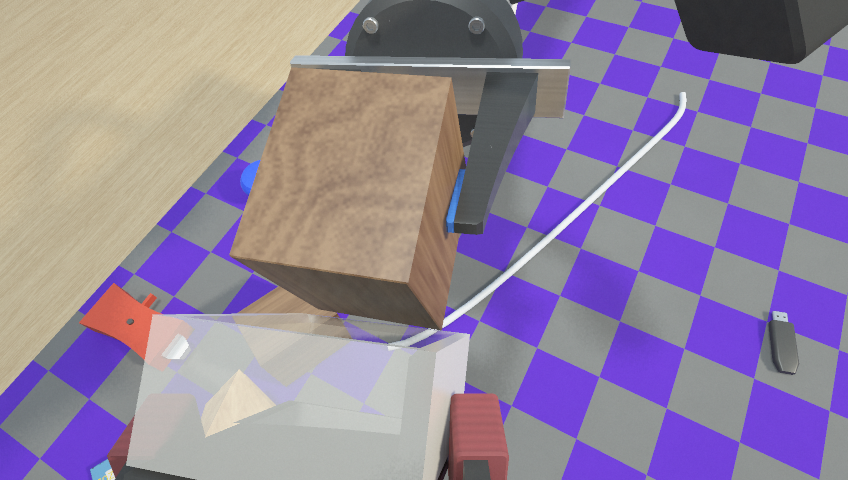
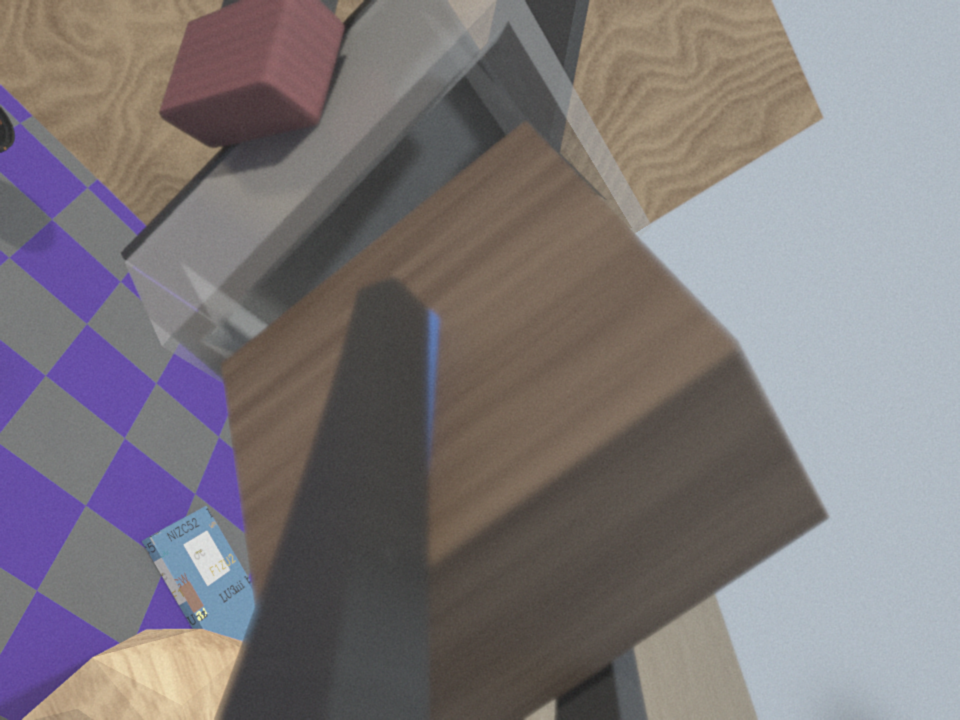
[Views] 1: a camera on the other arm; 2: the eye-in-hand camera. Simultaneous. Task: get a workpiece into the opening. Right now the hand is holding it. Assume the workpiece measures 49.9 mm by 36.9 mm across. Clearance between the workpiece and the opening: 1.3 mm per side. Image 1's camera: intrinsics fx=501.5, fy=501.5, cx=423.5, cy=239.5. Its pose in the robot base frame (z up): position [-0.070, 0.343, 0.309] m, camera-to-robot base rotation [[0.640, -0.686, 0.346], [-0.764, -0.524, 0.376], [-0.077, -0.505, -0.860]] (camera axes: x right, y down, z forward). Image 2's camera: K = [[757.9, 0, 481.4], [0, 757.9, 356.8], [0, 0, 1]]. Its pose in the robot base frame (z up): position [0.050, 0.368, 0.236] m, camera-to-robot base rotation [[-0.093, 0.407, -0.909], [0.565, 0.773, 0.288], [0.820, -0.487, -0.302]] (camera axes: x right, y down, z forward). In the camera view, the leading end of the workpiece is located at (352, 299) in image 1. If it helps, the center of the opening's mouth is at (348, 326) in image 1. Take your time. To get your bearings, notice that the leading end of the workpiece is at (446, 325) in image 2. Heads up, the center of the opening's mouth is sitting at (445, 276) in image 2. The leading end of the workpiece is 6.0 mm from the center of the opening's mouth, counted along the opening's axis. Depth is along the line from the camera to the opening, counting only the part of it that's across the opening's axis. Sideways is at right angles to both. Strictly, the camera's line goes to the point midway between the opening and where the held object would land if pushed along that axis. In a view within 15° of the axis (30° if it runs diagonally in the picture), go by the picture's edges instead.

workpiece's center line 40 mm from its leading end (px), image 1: (388, 151)
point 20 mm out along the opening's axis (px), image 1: (359, 238)
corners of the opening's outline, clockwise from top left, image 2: (504, 44), (619, 229), (399, 455), (222, 336)
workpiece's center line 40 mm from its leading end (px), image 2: (559, 546)
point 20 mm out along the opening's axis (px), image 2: (519, 342)
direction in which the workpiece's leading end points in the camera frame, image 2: [-0.33, -0.61, 0.72]
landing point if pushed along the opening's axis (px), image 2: (426, 306)
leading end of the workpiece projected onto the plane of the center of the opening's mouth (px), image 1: (349, 325)
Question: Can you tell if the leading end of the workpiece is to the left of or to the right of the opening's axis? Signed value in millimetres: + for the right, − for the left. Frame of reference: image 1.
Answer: 0
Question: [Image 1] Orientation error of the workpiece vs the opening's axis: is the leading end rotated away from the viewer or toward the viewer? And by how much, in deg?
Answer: toward, 10°
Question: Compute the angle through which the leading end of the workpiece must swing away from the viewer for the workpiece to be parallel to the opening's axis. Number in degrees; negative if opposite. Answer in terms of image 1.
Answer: 10
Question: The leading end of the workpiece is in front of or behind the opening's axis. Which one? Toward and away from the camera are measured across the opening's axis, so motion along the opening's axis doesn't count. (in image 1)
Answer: behind
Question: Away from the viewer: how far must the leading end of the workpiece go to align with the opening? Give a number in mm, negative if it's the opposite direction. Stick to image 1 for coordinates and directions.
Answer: -5
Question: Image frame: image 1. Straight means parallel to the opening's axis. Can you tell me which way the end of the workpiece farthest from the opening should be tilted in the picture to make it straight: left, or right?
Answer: Left
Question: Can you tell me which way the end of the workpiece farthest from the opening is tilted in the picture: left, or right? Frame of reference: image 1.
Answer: Right
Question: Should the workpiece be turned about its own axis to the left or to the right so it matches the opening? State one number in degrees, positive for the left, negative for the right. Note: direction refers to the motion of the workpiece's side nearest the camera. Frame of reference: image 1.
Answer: -1
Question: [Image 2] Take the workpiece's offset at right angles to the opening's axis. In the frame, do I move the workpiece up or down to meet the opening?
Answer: up
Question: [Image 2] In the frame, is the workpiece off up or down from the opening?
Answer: down
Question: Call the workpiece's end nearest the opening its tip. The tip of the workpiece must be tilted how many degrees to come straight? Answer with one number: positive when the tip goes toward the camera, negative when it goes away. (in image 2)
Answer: +3°
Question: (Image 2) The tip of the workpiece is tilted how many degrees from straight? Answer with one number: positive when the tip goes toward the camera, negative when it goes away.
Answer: -3°
